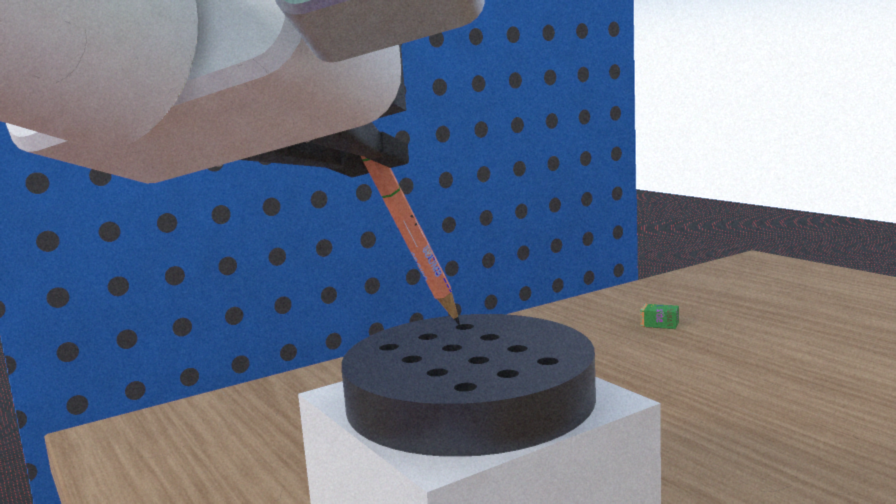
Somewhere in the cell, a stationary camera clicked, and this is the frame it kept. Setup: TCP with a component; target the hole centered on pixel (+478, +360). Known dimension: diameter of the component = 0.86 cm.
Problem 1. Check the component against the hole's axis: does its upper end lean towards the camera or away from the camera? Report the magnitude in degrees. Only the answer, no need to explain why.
Towards, 19 degrees
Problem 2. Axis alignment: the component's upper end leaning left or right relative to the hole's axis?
Left
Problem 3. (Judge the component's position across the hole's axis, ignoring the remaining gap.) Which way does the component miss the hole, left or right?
left
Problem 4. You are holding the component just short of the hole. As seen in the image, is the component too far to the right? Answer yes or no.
No
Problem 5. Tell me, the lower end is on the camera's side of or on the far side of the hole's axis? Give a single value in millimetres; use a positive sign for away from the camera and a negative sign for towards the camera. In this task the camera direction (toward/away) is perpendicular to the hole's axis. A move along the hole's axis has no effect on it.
-6.9
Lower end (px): (459, 324)
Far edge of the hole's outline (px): (478, 356)
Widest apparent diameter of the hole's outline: 21 px
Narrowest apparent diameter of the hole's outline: 8 px
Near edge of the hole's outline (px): (478, 364)
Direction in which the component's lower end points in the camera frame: [0.39, 0.78, 0.49]
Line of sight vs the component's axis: 56 degrees
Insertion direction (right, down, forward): [0.07, 0.97, 0.23]
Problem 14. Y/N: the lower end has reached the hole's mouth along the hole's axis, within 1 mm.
No
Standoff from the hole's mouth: 19.3 mm
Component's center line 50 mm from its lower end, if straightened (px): (451, 208)
